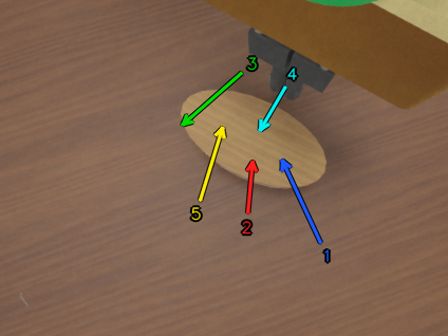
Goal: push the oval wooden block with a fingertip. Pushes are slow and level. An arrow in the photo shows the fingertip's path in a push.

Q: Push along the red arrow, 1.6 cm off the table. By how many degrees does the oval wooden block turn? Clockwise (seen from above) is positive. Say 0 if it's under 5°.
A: 0
